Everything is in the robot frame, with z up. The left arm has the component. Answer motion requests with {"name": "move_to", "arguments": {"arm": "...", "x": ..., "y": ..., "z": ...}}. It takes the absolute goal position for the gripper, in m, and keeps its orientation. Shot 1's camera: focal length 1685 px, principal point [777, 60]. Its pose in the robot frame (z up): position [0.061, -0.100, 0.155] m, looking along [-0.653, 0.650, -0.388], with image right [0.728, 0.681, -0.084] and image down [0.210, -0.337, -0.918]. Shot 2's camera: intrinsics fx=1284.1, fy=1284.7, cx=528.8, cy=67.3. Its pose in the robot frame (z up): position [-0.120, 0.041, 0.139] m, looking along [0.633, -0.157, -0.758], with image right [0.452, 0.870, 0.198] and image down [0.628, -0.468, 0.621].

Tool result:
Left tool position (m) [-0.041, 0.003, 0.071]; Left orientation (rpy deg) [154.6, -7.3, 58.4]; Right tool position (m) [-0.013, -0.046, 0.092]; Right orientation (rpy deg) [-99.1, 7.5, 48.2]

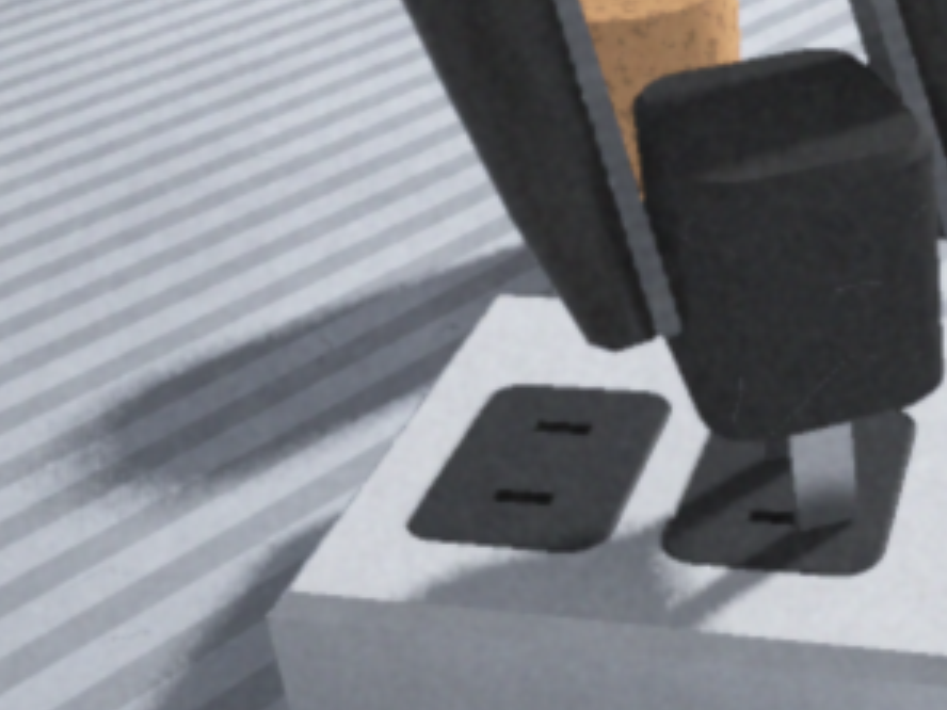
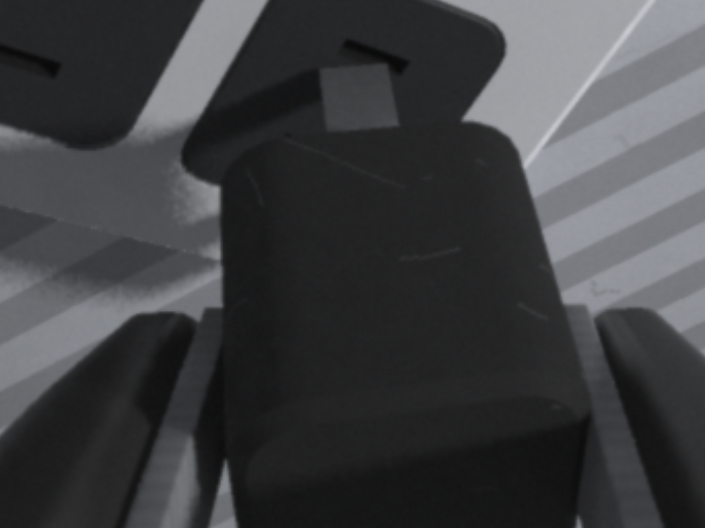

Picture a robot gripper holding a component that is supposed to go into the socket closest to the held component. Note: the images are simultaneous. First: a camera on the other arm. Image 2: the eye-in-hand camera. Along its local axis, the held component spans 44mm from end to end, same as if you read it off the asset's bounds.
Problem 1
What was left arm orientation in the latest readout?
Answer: [154.6, -7.3, 58.4]
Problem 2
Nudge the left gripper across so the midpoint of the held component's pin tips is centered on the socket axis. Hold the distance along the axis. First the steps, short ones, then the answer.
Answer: Now at [-0.041, 0.003, 0.071]
Move by [-0.002, 0.000, 0.000]
x: -0.041 - 0.002 = -0.043
y: 0.003 + 0.000 = 0.003
z: 0.071 + 0.000 = 0.071
So: {"name": "move_to", "arguments": {"arm": "left", "x": -0.043, "y": 0.003, "z": 0.071}}
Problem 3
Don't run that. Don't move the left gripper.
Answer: {"name": "move_to", "arguments": {"arm": "left", "x": -0.041, "y": 0.003, "z": 0.071}}
